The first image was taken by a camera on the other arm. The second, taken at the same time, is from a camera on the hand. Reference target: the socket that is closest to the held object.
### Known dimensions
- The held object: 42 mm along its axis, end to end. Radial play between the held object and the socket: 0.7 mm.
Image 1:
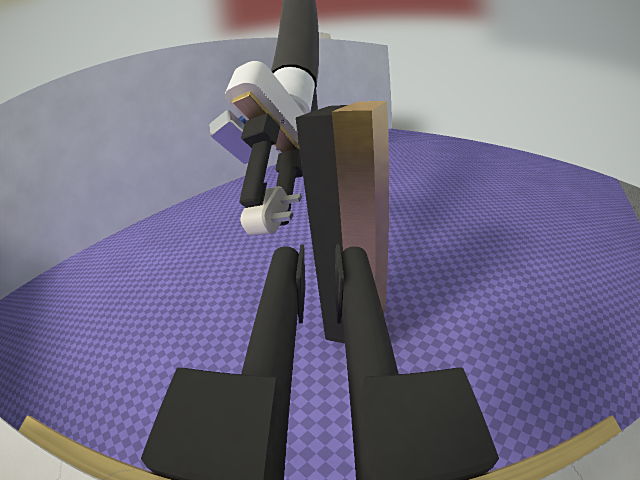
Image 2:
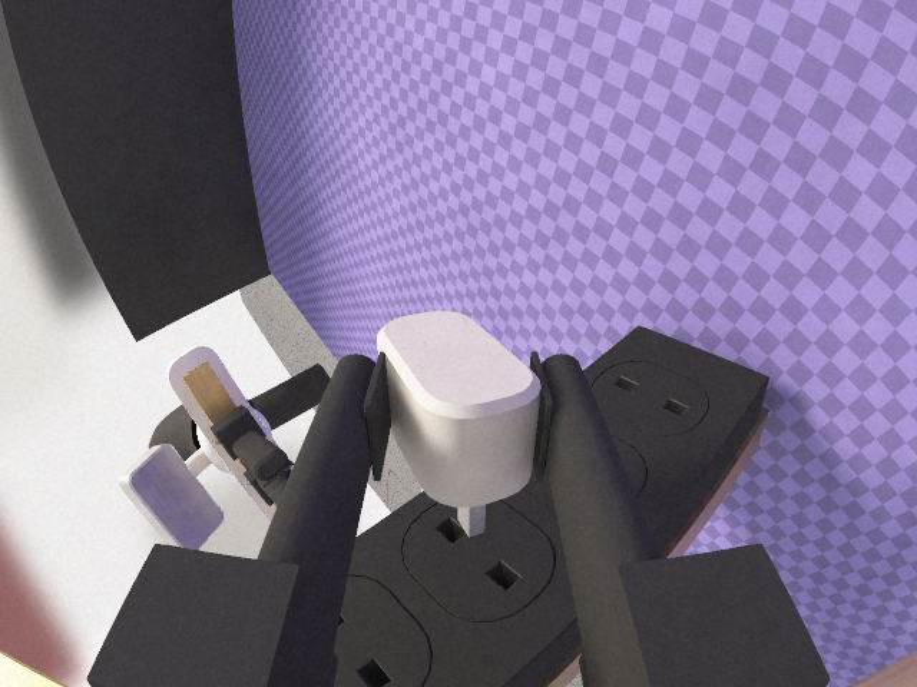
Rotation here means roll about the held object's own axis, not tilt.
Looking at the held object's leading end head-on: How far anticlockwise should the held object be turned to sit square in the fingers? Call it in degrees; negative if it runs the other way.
23.9
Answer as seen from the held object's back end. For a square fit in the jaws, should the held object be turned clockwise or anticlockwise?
Clockwise
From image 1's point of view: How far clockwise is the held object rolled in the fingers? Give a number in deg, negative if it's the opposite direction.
23.9
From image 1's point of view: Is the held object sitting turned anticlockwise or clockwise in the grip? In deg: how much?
23.9 deg clockwise
